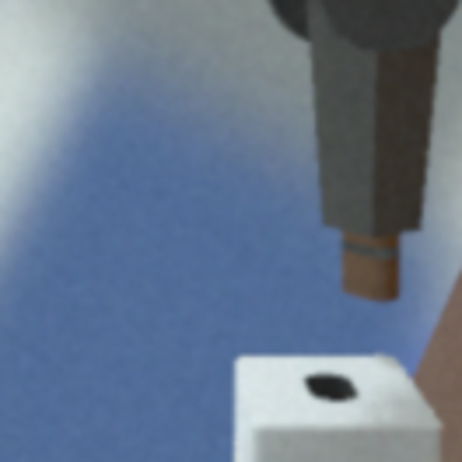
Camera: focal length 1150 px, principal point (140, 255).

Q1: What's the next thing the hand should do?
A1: Roll the held piece 29° clockwise, as seen from its rear end. Move the held piece 3.8 mm left and 20.1 mm toward the camera. Then guide it straight in.
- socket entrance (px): (330, 386)
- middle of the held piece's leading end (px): (369, 294)
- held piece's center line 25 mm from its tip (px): (373, 73)
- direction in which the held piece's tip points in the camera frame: [0.03, 0.98, 0.21]
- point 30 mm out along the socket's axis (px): (339, 81)
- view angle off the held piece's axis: 76°
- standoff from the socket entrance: 4.7 mm
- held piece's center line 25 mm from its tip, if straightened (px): (377, 73)
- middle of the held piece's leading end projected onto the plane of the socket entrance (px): (368, 333)
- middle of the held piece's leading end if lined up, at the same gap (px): (331, 341)
